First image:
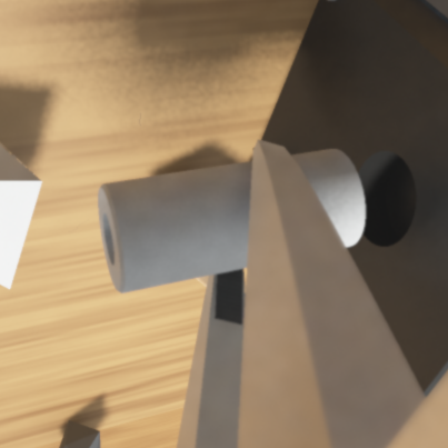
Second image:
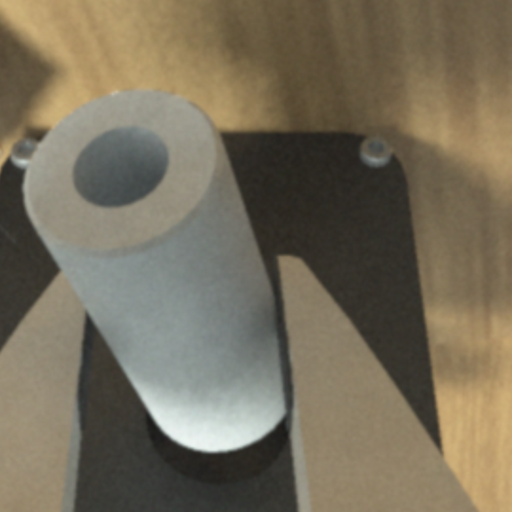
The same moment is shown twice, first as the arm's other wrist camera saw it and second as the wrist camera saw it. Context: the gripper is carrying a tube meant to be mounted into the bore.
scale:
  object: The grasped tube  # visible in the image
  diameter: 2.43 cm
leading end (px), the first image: (339, 197)
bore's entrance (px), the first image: (382, 198)
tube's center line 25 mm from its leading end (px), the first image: (244, 214)
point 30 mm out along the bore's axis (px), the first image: (282, 196)
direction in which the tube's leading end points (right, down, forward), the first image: [0.93, -0.16, 0.33]
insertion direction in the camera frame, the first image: [0.88, 0.02, 0.47]
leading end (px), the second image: (220, 378)
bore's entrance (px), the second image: (218, 415)
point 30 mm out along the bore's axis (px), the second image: (223, 328)
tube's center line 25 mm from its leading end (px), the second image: (183, 301)
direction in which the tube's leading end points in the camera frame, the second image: [0.24, 0.52, 0.82]
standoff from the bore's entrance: 13.6 mm
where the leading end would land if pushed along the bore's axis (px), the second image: (218, 415)
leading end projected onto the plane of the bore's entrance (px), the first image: (382, 198)
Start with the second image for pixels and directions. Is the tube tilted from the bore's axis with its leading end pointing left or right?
right
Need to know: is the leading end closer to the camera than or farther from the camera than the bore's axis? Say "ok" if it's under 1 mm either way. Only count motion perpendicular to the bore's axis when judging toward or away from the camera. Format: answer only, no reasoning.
ok
